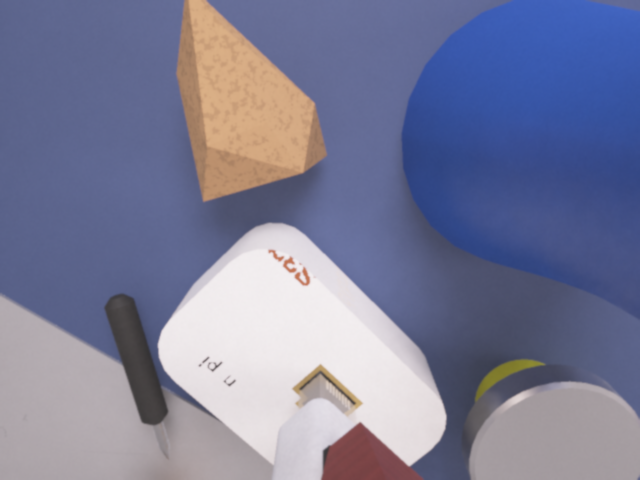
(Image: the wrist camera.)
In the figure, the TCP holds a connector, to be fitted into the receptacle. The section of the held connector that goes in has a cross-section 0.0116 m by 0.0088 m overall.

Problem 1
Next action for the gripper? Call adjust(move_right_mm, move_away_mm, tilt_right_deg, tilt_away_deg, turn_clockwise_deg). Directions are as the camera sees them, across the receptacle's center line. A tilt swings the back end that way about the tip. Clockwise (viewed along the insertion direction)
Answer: adjust(0.1, 0.0, 0, 0, 0)

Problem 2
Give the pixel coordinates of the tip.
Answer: (327, 398)

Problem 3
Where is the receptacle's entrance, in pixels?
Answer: (327, 396)

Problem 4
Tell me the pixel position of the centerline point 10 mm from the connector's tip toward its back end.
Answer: (327, 425)

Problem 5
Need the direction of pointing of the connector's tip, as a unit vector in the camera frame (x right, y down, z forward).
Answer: [0.00, -0.28, 0.96]

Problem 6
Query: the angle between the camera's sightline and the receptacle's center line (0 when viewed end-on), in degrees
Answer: 33

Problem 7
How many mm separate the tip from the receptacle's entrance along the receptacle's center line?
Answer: 1 mm

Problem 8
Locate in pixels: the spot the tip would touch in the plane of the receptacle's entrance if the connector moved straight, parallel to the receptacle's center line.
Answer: (327, 395)

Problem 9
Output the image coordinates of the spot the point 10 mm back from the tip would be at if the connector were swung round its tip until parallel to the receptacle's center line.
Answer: (327, 425)

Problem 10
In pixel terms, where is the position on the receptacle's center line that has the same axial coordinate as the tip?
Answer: (327, 398)
